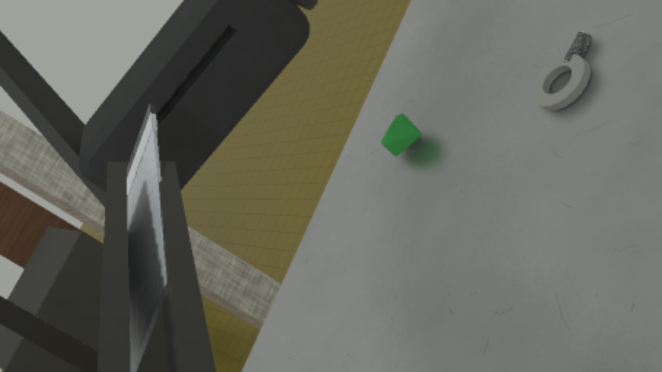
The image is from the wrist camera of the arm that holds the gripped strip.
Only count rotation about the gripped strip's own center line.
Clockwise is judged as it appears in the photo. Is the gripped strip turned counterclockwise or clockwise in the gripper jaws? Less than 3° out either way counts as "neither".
Clockwise
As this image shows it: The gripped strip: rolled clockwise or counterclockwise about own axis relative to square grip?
Clockwise
